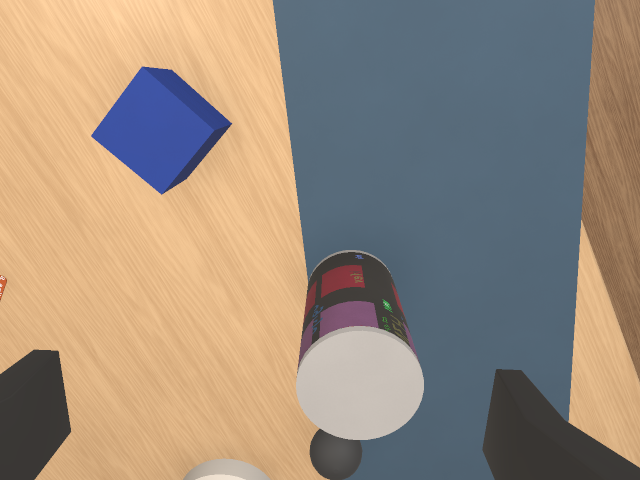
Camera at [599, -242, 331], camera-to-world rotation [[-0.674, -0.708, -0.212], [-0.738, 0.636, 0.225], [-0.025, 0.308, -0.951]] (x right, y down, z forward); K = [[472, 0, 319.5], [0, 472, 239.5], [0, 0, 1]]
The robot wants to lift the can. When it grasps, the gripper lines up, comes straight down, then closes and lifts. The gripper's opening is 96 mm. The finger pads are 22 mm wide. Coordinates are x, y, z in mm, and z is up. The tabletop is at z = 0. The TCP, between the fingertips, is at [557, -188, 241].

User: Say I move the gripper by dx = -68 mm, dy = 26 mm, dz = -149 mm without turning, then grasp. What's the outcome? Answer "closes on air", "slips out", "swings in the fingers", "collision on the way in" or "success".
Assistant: success

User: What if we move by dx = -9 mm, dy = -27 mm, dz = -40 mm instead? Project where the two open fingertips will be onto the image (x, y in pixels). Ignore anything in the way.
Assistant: [216, 279] and [539, 292]
